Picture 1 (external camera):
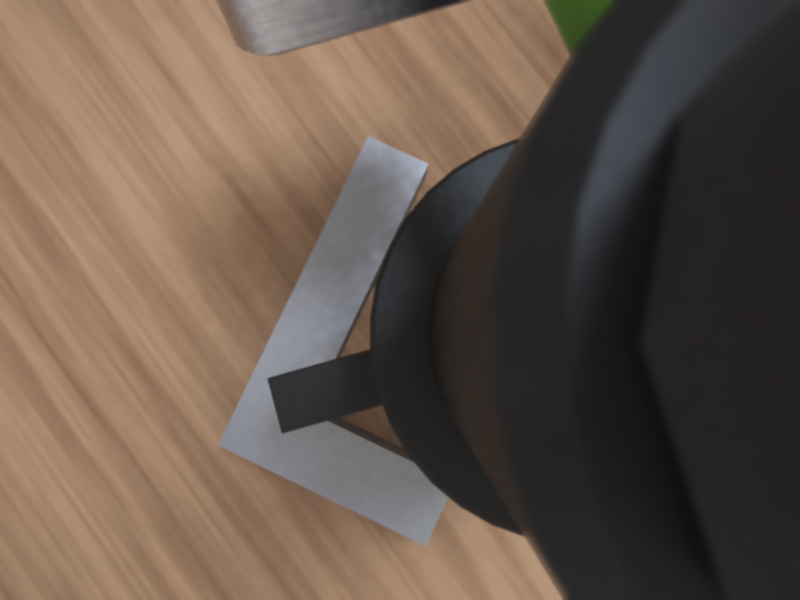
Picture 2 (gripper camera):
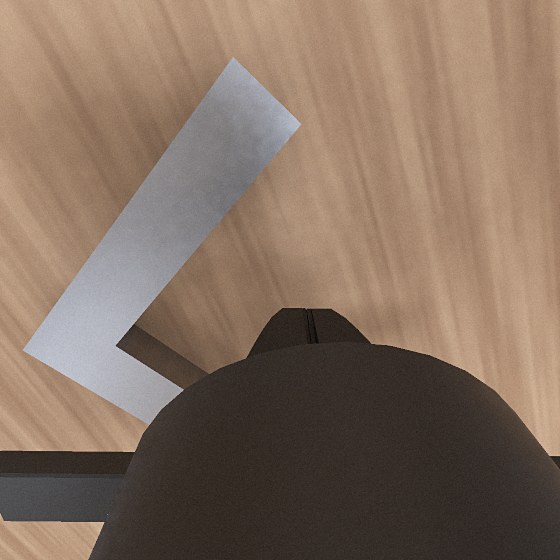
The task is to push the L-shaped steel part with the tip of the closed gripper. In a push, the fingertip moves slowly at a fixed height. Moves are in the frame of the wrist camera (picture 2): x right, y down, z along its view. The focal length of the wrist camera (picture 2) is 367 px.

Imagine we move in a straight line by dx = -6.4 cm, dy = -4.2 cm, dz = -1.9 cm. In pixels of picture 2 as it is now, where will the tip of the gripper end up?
(115, 194)

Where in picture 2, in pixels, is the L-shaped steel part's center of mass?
(157, 296)

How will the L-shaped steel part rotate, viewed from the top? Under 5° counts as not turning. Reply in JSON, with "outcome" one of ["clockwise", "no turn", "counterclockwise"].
{"outcome": "counterclockwise"}

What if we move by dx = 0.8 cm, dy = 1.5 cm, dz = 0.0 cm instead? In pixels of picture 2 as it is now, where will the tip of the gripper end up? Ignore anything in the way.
(326, 355)

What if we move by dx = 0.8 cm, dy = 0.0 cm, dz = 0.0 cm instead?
(326, 317)

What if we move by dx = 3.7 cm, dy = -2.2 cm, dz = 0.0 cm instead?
(403, 257)
